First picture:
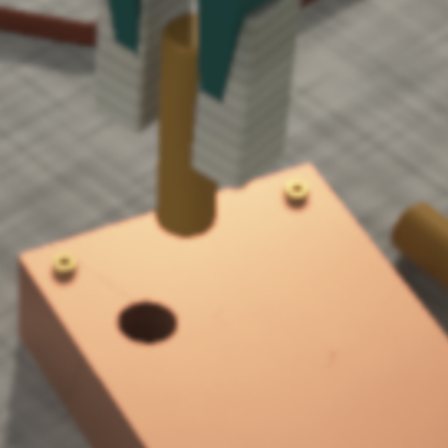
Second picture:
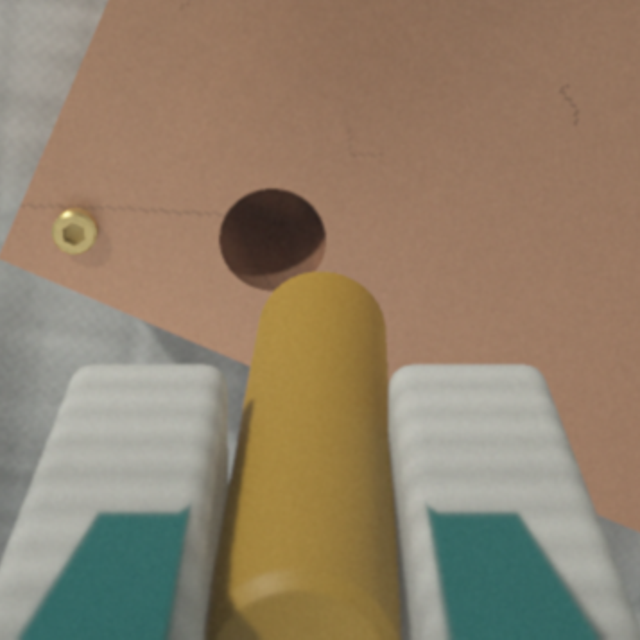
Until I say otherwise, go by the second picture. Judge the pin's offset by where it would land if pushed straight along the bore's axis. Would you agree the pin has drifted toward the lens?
Yes
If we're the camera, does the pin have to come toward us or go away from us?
away from us
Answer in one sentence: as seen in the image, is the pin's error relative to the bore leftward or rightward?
Its error is rightward.
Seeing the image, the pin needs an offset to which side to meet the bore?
The left
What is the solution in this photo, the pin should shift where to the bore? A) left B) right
A
